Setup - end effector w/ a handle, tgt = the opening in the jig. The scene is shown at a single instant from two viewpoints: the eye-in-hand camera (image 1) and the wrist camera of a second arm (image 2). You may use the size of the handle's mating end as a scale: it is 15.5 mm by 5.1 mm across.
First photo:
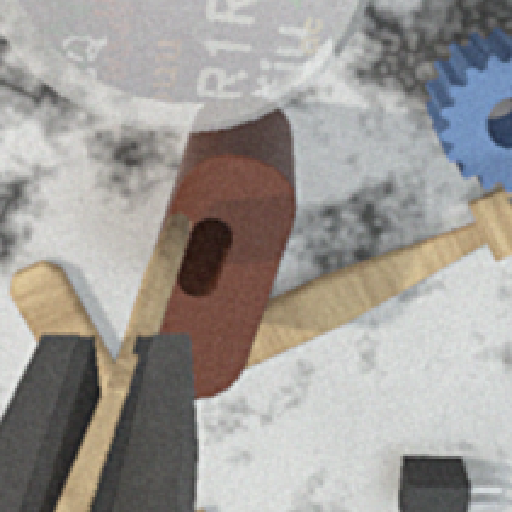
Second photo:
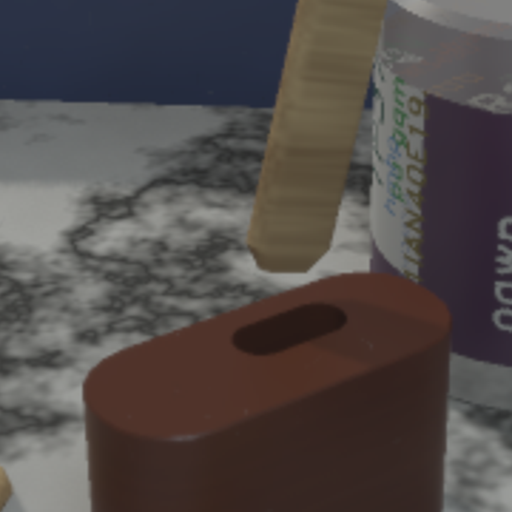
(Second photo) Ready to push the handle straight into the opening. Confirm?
Not yet. Swing the handle's rear end 13° to the left and 13° toward the viewer, pivoting on its leading end. Shift the handle 8.9 mm toward the viewer. Then push it straight in.

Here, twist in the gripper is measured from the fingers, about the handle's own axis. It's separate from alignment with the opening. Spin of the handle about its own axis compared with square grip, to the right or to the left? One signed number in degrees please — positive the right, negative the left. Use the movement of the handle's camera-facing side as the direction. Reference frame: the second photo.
-17
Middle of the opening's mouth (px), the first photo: (204, 258)
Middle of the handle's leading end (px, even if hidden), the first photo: (172, 245)
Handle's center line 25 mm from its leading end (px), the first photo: (160, 277)
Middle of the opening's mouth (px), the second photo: (289, 328)
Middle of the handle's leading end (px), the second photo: (283, 269)
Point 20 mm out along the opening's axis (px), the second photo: (289, 214)
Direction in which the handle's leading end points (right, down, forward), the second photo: [-0.22, 0.94, 0.25]
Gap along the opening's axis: 5.5 mm
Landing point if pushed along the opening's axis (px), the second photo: (283, 299)
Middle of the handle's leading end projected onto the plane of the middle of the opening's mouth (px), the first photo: (174, 232)
